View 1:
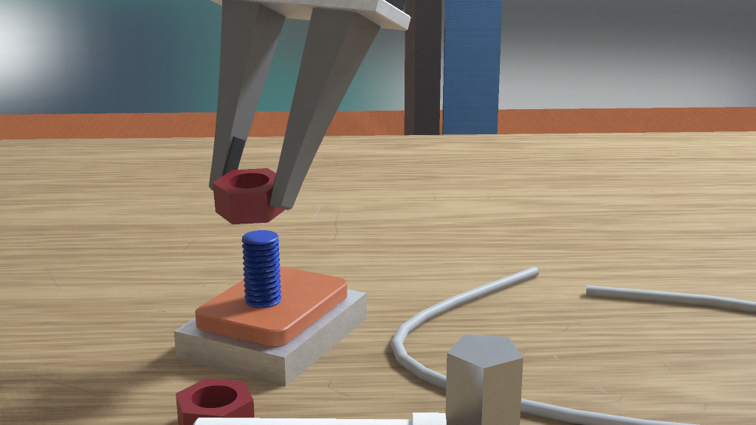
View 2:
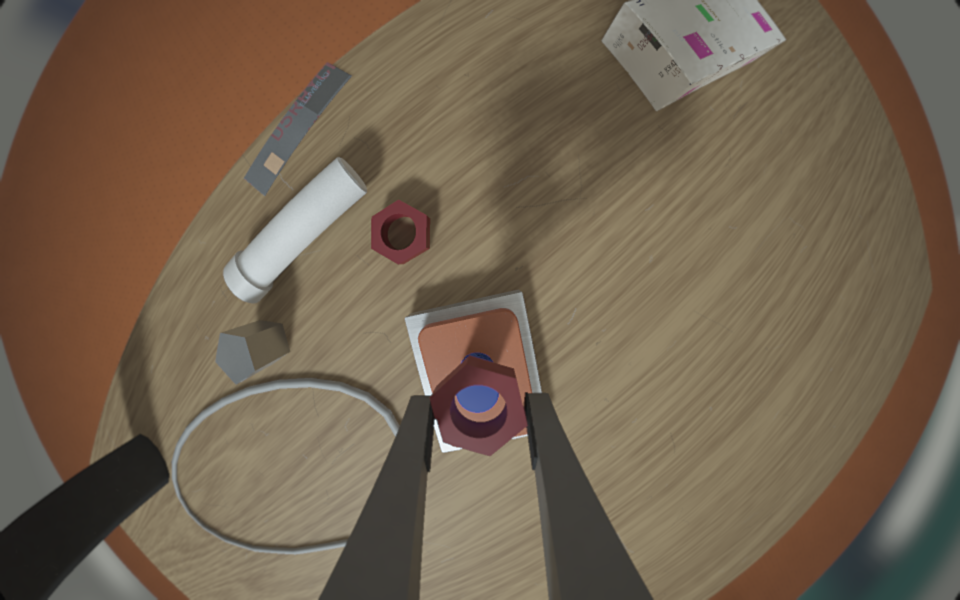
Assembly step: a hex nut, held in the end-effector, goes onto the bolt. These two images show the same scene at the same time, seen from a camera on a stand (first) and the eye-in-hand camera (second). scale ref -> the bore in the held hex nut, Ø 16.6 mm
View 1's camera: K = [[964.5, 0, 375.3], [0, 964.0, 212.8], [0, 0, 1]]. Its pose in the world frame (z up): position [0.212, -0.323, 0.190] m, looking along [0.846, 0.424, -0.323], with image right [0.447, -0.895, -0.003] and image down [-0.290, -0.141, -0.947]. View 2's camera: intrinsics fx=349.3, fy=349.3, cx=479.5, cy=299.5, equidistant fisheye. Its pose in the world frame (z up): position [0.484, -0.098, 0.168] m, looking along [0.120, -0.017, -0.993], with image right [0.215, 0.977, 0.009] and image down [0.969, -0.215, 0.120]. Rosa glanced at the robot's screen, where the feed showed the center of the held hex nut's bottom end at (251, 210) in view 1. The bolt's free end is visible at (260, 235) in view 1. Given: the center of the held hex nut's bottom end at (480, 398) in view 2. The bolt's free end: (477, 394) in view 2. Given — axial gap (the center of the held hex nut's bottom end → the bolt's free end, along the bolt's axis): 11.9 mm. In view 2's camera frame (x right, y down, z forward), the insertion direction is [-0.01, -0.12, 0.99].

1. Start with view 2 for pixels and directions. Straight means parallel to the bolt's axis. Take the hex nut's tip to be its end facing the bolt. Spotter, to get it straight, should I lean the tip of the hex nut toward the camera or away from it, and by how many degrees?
Toward the camera, 5°
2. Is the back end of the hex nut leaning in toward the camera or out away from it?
toward
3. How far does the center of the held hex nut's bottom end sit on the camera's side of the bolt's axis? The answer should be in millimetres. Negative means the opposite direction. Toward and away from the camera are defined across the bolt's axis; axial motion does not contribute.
4
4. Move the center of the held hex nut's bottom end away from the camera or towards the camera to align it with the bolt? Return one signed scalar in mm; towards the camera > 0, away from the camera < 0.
-4
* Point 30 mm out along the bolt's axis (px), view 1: (257, 167)
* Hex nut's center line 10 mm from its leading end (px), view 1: (249, 188)
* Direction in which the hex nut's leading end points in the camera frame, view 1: [0.02, 0.91, 0.41]
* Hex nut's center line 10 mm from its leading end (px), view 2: (479, 408)
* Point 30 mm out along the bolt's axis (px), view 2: (477, 434)
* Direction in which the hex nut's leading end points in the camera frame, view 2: [0.04, -0.03, 1.00]
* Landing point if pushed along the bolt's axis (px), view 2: (480, 385)
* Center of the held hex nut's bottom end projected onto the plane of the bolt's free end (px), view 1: (252, 237)
